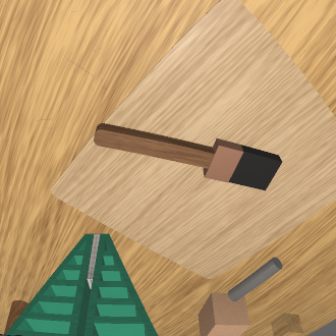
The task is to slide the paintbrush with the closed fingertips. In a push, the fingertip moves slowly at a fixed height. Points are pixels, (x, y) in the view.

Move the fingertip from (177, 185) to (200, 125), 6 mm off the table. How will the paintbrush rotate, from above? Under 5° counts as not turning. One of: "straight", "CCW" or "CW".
CW
